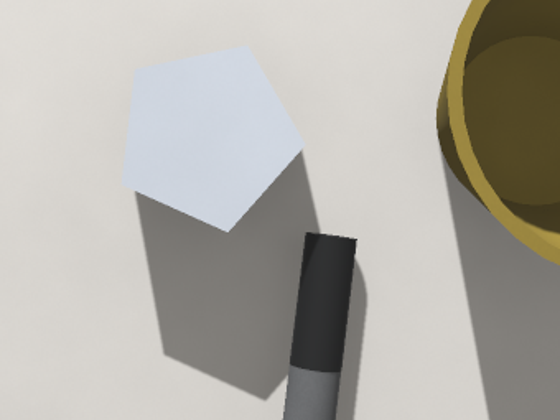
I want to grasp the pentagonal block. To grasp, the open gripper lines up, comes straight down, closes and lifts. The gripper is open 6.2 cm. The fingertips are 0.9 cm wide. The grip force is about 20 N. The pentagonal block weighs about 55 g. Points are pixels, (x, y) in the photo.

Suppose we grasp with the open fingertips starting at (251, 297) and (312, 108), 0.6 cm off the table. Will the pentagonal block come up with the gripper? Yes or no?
No
